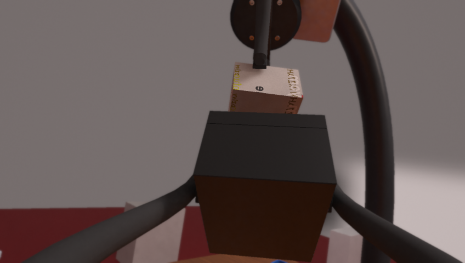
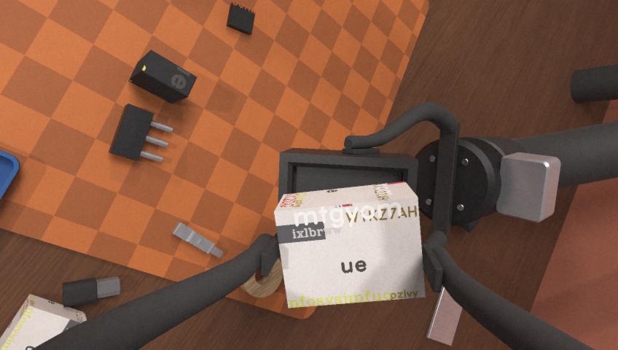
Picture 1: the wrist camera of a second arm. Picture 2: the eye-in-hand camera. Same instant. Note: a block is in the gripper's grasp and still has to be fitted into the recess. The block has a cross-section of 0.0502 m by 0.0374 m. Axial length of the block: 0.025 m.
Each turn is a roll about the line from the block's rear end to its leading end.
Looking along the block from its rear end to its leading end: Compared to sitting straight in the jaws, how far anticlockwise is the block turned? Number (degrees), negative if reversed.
9

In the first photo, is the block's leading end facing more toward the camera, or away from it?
toward
